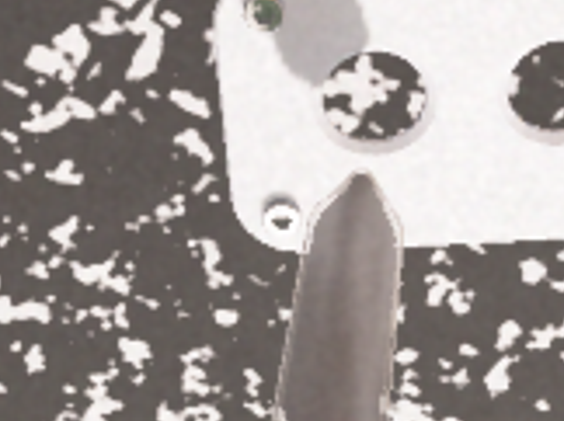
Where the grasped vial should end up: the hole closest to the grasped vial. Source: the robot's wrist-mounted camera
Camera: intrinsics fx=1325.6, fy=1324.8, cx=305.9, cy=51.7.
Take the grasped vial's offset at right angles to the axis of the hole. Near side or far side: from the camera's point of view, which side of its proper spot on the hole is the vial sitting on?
Far side
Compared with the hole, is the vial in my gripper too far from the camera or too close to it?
It's too far from the camera.
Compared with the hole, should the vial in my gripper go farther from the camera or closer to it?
It should go closer to the camera.
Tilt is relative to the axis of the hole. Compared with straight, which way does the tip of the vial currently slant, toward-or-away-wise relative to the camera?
Toward the camera
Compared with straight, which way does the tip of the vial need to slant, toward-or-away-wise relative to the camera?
Away from the camera
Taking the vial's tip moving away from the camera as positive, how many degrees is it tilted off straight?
-6°
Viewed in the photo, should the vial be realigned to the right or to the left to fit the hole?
Right
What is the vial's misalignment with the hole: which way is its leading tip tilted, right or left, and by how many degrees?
Right, 7 degrees
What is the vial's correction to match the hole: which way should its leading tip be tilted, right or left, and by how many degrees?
Left, 7 degrees
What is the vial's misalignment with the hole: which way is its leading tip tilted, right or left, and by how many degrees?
Right, 7 degrees
